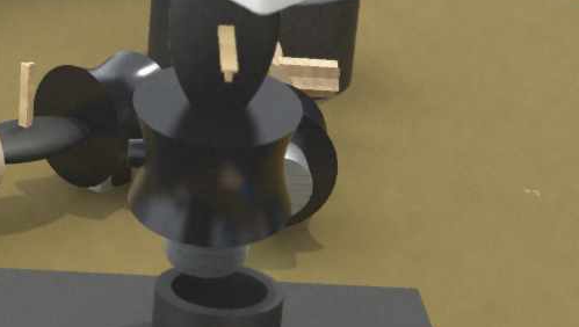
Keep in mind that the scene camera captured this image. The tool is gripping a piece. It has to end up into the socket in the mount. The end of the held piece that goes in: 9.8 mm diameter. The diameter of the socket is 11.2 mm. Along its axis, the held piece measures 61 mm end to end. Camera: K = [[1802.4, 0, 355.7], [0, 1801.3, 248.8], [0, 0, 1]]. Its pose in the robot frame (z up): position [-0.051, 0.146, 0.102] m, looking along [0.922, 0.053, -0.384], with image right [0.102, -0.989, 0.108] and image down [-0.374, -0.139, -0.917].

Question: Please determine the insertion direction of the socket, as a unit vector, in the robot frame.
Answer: [0.00, 0.00, -1.00]
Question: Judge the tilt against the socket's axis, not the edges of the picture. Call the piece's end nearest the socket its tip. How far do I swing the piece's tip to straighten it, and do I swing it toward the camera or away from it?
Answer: 11°, toward the camera
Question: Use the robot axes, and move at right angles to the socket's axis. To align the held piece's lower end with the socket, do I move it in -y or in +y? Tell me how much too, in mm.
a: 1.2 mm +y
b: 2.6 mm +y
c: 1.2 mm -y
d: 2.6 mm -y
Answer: d
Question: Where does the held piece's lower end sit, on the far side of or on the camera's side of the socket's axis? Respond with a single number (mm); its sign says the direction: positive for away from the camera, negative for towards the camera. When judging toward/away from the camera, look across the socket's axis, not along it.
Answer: 5.1
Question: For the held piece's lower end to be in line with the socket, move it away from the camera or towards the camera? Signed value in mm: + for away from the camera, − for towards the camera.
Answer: -5.1
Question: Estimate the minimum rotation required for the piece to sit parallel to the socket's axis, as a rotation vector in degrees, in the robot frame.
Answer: [-2, 11, 0]
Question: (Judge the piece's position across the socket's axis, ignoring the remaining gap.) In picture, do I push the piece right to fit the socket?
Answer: Yes
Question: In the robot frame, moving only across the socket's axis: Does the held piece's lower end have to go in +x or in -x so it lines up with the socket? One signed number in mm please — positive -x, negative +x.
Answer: 4.8
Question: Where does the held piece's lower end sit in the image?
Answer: [206, 254]
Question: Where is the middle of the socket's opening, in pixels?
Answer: [219, 288]
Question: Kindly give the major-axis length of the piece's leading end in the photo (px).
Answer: 80 px
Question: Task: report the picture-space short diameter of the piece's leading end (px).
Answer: 45 px
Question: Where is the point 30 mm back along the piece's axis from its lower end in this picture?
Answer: [224, 25]
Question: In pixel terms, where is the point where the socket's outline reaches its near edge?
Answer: [218, 308]
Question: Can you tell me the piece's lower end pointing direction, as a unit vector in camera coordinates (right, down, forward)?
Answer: [-0.11, 0.82, 0.55]
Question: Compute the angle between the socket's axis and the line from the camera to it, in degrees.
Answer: 66°
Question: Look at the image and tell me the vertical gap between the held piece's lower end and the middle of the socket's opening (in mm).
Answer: 1.8 mm
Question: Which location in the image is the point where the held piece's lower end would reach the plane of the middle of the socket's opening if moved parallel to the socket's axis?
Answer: [204, 269]
